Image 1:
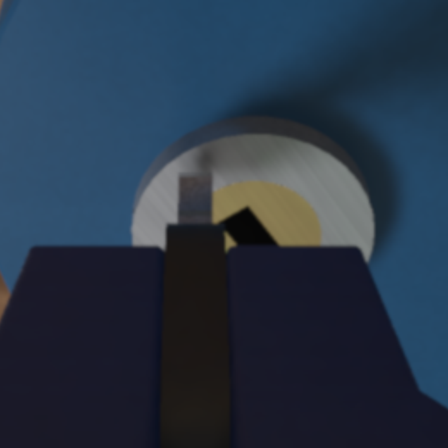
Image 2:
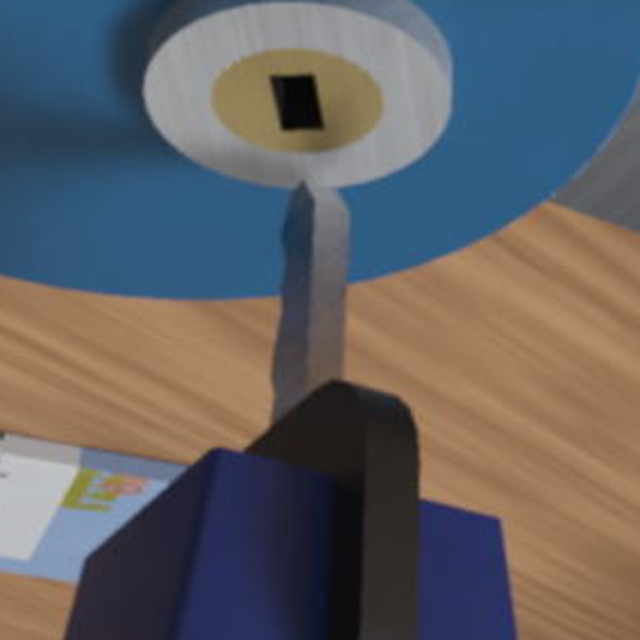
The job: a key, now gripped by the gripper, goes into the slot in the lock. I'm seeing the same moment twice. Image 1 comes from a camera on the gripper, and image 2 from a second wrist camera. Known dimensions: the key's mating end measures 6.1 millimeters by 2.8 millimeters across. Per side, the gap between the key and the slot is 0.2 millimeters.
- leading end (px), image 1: [195, 181]
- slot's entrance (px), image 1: [252, 238]
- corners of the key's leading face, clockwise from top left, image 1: [178, 172], [212, 172], [211, 190], [178, 190]
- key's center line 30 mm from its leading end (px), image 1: [195, 431]
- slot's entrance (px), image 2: [297, 102]
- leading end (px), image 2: [314, 191]
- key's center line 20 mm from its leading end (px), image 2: [302, 436]
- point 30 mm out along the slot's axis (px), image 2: [276, 498]
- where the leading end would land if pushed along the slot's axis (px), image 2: [315, 173]
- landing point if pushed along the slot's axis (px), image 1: [195, 171]

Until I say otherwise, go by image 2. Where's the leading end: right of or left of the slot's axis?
right

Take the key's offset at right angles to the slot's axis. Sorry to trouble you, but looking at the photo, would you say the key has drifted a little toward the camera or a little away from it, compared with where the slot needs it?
away

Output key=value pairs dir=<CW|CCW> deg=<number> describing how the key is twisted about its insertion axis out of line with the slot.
dir=CW deg=34

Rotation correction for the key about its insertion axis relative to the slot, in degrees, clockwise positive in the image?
-34
